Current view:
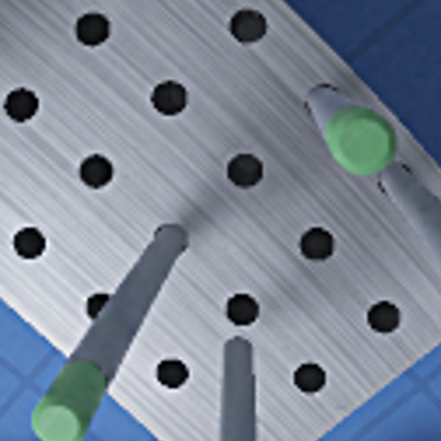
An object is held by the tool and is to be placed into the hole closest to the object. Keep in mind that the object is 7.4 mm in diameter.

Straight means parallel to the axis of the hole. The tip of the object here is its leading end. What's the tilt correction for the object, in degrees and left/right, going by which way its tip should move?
3.5° right
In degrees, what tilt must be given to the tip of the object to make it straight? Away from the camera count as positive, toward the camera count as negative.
+1.6°
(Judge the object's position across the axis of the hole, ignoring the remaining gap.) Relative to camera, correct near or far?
Near
